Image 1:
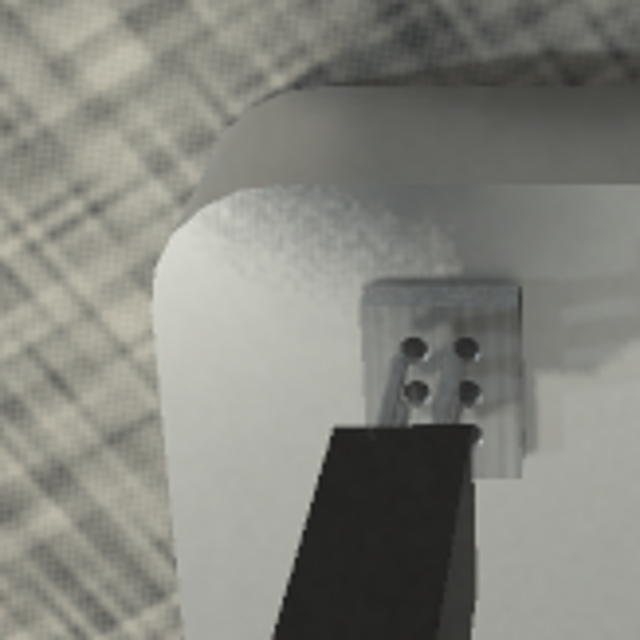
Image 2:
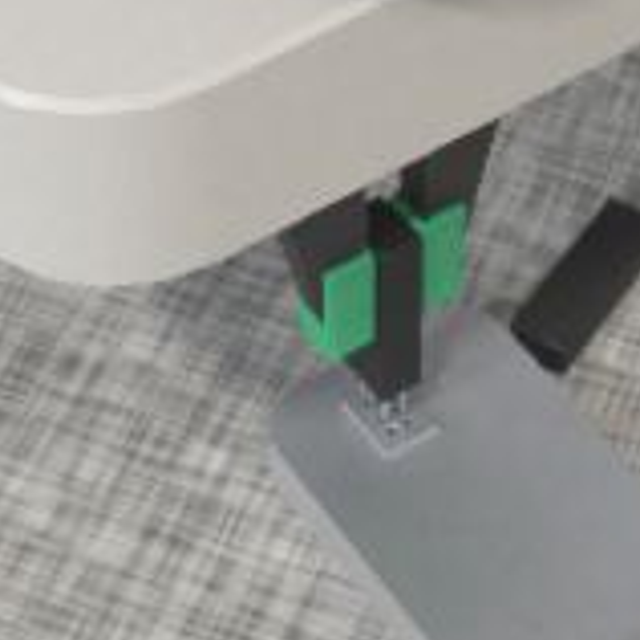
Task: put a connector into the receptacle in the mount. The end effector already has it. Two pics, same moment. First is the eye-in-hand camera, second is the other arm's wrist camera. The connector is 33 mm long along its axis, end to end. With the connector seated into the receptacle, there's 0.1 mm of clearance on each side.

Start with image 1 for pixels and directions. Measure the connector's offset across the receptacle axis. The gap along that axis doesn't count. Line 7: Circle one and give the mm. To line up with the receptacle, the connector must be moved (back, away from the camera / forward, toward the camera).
Back, away from the camera, 1 mm
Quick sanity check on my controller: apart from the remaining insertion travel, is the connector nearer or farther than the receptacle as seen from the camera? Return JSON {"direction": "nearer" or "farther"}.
{"direction": "nearer"}
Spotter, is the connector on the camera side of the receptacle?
Yes
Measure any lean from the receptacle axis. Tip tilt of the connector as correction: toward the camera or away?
As correction, the tip should be tilted 2° toward the camera.
